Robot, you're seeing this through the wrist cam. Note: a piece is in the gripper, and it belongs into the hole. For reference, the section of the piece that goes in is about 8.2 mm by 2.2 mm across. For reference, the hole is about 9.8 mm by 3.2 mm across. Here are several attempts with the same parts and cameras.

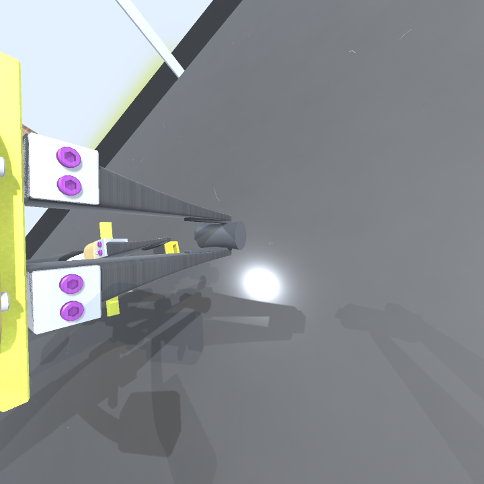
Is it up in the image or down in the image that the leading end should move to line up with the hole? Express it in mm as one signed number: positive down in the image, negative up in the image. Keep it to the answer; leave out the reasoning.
4.2
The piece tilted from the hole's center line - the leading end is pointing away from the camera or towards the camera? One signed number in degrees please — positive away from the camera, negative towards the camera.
5
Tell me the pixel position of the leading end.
[195, 235]
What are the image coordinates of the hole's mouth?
[175, 250]

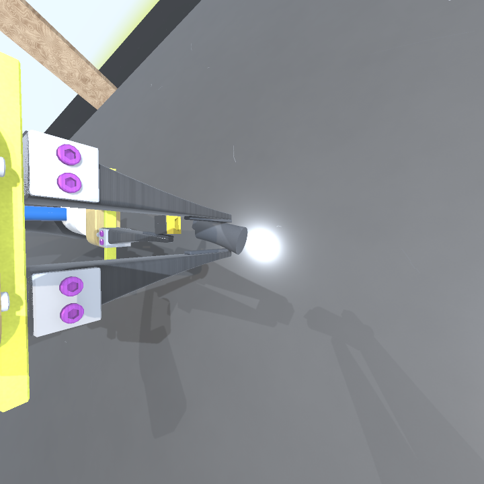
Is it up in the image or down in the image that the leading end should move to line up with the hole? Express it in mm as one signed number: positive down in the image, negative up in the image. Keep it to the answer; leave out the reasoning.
-0.2
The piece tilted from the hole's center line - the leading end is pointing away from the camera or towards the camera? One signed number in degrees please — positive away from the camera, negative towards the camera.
-7
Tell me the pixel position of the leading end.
[193, 223]
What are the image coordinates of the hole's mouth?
[177, 224]

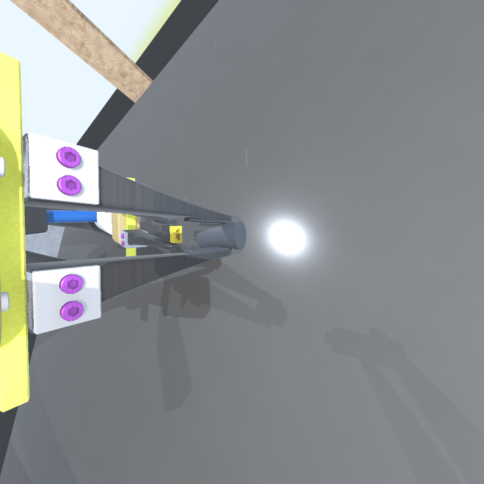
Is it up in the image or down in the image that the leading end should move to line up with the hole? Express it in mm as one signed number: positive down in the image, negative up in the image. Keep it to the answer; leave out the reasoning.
0.7
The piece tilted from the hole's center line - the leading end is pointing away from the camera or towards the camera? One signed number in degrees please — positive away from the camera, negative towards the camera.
-9
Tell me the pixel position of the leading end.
[195, 235]
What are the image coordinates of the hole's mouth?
[178, 234]

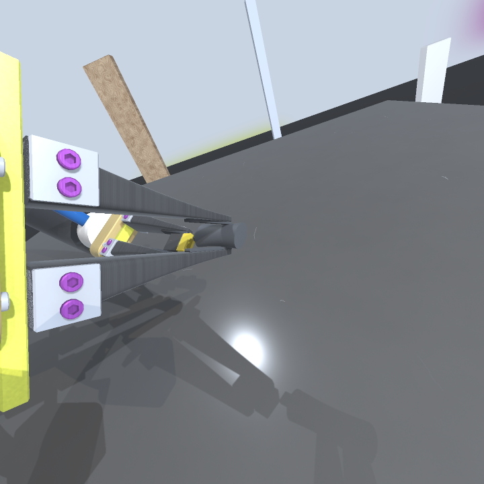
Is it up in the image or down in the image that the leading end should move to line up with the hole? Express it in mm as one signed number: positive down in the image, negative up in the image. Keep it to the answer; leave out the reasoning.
6.0
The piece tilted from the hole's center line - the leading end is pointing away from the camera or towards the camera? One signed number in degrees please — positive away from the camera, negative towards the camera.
-2
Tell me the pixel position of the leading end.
[195, 235]
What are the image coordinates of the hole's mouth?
[190, 243]

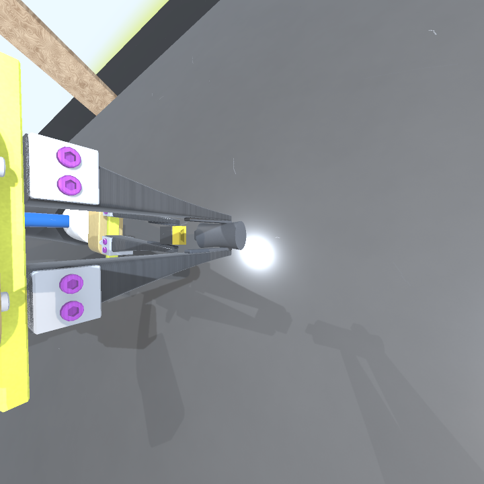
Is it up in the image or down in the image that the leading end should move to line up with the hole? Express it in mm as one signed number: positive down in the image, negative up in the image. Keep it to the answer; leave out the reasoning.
0.0
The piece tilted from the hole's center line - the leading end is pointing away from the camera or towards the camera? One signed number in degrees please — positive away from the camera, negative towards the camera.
0
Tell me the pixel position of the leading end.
[195, 235]
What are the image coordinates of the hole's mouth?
[182, 235]

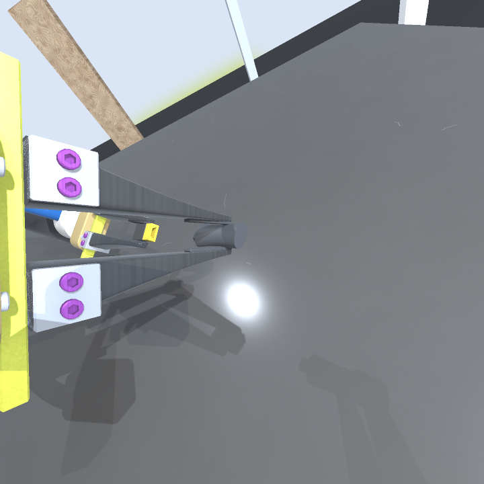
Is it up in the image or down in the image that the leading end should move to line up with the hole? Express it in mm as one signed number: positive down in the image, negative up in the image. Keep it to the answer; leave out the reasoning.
-2.1
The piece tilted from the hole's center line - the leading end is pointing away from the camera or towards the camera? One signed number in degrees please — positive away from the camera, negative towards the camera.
0
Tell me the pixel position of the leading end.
[195, 235]
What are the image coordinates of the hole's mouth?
[153, 232]

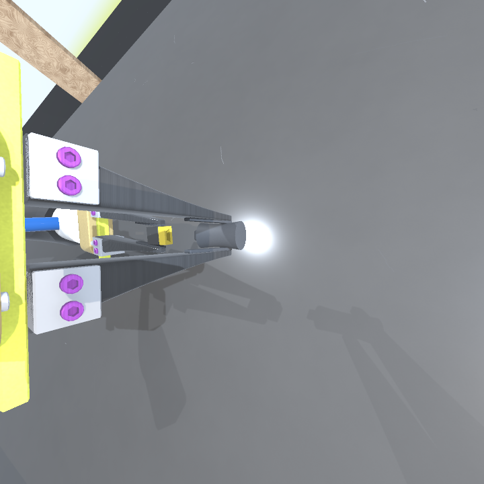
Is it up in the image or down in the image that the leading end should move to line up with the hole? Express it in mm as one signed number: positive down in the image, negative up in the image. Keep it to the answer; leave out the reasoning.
0.1
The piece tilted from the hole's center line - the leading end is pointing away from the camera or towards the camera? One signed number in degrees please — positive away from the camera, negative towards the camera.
0
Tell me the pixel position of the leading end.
[195, 235]
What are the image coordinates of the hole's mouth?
[168, 235]

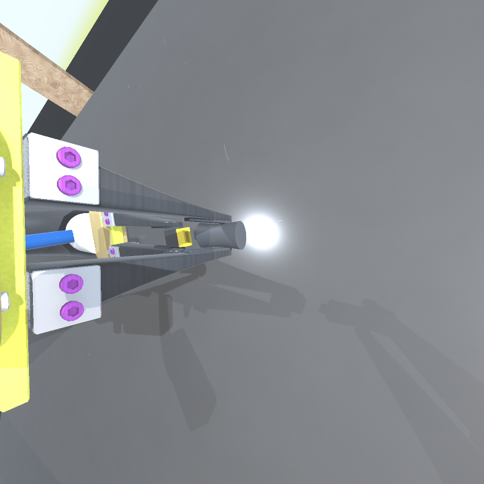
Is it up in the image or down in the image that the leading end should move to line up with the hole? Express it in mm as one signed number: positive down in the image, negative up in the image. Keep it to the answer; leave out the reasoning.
0.5
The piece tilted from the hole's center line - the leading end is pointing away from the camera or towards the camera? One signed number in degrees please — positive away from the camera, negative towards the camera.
-1
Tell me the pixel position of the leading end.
[195, 235]
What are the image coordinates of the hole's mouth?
[187, 236]
